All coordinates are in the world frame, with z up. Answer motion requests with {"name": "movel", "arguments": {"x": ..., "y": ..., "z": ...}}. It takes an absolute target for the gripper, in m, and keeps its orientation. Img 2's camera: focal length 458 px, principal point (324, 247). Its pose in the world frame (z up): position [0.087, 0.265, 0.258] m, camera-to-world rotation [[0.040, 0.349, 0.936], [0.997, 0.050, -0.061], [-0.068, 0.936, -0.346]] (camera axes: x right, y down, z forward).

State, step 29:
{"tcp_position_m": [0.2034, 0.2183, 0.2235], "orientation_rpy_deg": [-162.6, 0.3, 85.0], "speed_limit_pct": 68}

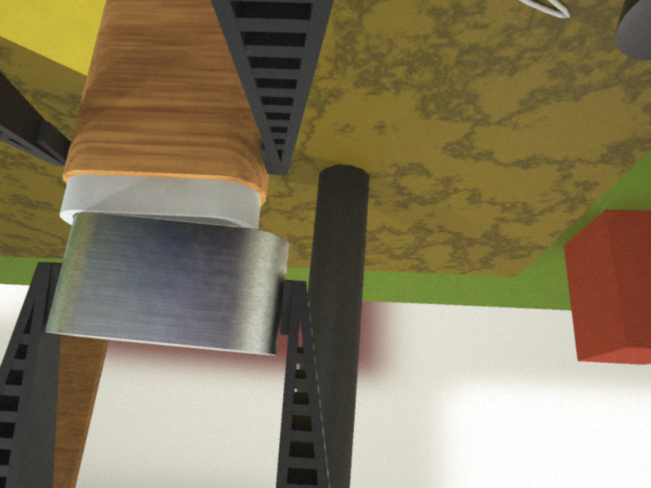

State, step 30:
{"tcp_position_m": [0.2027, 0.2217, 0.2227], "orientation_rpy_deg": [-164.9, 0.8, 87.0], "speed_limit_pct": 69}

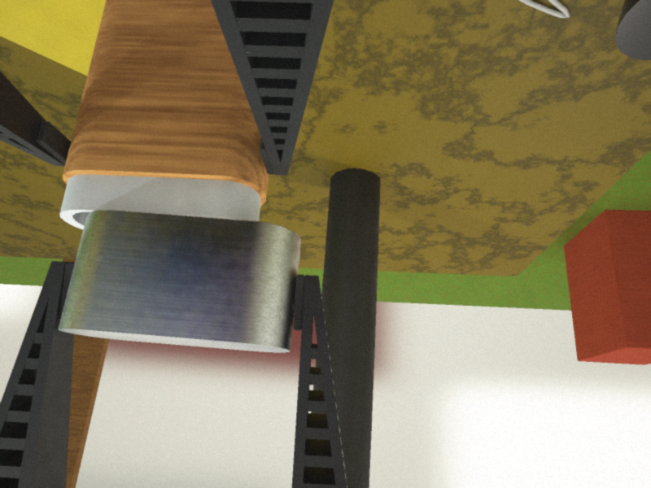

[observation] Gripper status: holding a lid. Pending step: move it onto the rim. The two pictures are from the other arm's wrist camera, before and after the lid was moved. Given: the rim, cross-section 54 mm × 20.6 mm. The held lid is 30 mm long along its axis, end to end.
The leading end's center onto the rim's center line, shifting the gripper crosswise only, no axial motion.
{"name": "movel", "arguments": {"x": 0.2025, "y": 0.2115, "z": 0.2228}}
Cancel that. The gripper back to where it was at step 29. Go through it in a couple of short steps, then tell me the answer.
Now at [0.2027, 0.2217, 0.2227]
Move by [0.0007, -0.0034, 0.0008]
x: 0.2027 + 0.0007 = 0.2034
y: 0.2217 - 0.0034 = 0.2183
z: 0.2227 + 0.0008 = 0.2235
Final answer: {"name": "movel", "arguments": {"x": 0.2034, "y": 0.2183, "z": 0.2235}}
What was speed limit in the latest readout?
69%
